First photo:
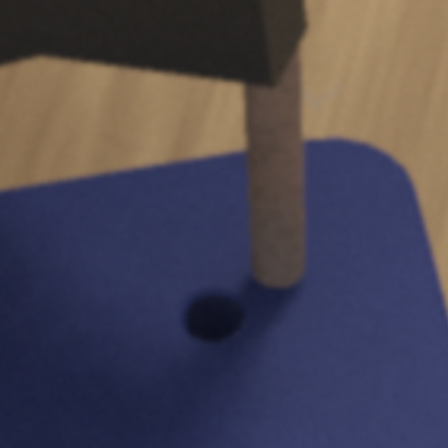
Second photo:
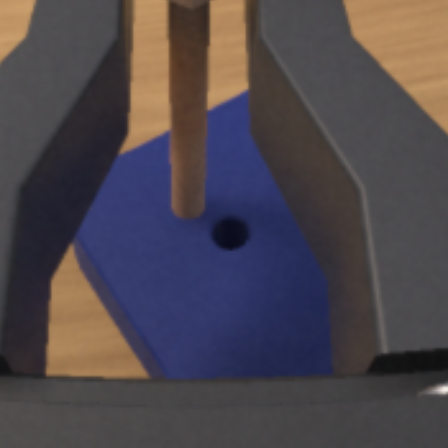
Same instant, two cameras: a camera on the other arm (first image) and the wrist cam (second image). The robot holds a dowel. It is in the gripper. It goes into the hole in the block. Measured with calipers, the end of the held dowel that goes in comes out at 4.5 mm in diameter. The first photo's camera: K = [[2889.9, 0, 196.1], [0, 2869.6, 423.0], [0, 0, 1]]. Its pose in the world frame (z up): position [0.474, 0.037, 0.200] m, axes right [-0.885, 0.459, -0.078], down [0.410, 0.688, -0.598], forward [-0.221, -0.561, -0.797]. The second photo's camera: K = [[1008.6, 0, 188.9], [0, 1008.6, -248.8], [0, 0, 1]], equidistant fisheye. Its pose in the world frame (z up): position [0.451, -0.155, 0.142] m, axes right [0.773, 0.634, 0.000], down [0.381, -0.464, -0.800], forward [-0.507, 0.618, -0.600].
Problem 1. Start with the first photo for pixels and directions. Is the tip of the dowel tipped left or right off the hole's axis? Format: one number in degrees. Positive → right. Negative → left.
-1.8
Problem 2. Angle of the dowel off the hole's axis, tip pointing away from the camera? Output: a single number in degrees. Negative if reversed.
1.1
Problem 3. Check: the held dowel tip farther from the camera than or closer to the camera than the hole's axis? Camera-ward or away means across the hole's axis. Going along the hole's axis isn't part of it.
Farther
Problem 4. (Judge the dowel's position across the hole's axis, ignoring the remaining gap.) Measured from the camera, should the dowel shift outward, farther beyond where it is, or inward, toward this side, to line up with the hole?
Inward
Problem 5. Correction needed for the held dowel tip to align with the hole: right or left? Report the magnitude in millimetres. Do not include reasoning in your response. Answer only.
5.9 mm left
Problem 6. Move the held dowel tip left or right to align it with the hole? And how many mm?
5.9 mm left
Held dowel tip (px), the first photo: (278, 266)
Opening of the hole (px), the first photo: (212, 315)
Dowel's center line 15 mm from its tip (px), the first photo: (274, 148)
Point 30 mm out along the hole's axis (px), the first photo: (183, 64)
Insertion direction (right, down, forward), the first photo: [0.08, 0.60, 0.80]
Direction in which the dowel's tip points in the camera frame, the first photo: [0.04, 0.59, 0.81]
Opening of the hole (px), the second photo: (230, 232)
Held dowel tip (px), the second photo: (188, 205)
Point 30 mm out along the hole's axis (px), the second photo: (238, 119)
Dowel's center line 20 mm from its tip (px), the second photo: (188, 126)
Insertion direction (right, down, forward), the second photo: [0.00, 0.80, 0.60]
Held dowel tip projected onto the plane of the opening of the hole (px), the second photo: (188, 209)
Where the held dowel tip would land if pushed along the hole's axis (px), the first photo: (279, 276)
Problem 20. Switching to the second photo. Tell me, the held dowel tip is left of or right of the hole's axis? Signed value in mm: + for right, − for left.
-5.9
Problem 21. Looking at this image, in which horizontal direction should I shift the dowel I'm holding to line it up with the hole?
To the right.
